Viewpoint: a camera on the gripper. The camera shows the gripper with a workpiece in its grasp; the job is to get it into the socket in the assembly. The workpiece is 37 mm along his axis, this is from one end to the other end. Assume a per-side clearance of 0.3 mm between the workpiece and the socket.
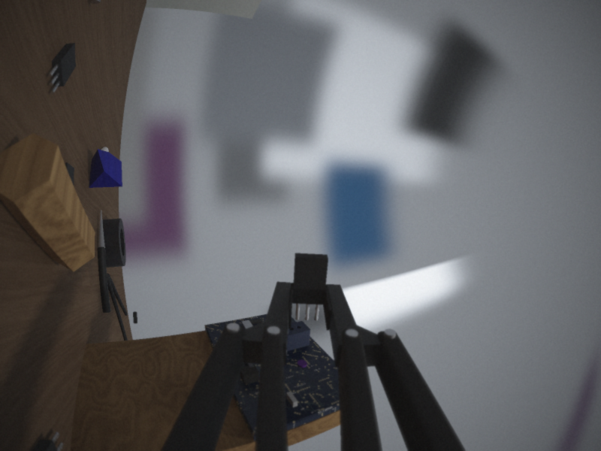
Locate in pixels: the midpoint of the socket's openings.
[291, 328]
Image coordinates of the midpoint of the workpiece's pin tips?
[306, 319]
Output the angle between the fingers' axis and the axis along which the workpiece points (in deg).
90 deg
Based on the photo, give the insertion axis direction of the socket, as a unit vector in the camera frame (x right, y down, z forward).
[-0.06, 0.97, 0.24]
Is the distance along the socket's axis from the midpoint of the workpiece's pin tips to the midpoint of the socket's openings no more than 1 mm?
no
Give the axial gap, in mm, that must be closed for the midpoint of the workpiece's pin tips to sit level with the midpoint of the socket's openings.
17.8 mm
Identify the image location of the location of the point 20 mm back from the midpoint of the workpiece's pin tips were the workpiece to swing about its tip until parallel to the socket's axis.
[309, 286]
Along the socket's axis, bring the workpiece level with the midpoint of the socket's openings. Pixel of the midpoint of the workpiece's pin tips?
[304, 345]
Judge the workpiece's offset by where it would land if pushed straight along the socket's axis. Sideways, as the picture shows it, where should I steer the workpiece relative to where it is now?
Further left
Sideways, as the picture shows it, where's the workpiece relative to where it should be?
Too far right
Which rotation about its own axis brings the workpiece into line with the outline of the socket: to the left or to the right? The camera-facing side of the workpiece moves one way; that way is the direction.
right
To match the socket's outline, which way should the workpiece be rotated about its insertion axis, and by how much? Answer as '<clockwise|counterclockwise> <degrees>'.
counterclockwise 29
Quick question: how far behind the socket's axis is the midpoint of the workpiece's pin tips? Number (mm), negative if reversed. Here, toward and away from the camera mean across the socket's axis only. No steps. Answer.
-15.6
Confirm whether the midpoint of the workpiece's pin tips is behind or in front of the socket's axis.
in front
